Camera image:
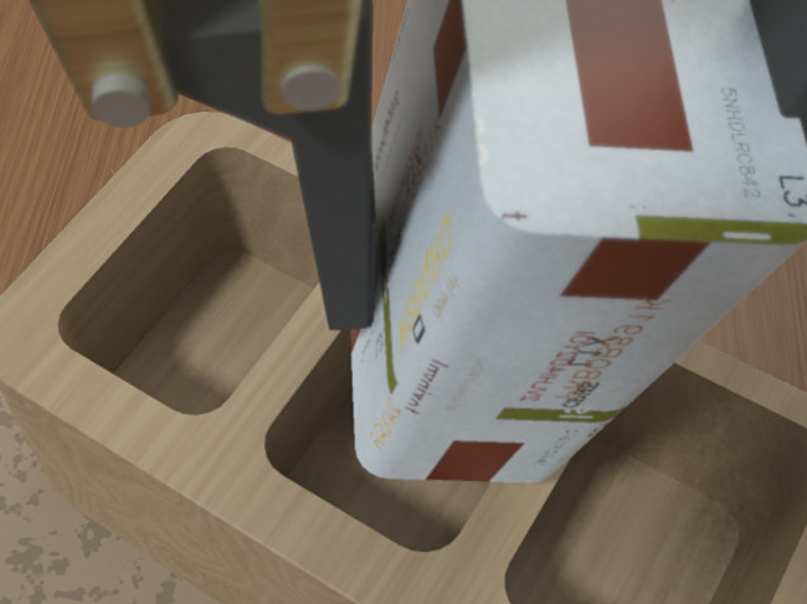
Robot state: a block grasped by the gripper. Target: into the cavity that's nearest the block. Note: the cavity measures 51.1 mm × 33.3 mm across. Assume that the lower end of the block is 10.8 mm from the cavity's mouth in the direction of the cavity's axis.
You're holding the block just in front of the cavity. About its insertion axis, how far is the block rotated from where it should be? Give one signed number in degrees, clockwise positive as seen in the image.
-33.9°
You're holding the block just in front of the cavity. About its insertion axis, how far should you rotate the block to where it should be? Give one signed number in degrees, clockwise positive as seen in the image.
+33.9°
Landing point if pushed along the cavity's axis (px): [435, 370]
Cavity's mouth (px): [424, 386]
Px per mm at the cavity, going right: 6.4
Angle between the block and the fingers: 11.9 degrees
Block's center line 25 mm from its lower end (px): [502, 234]
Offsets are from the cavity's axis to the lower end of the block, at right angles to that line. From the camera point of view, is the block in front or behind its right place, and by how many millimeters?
Behind, 3.3 mm
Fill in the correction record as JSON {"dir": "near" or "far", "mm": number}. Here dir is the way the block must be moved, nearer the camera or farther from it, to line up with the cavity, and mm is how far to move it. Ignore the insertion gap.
{"dir": "near", "mm": 3.3}
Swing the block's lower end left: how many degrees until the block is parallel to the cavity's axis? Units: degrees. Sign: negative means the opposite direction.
-6.6
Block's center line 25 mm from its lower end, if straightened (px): [481, 222]
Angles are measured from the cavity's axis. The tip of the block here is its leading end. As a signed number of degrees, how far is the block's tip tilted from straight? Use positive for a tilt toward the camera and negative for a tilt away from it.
-2.1°
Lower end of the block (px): [447, 333]
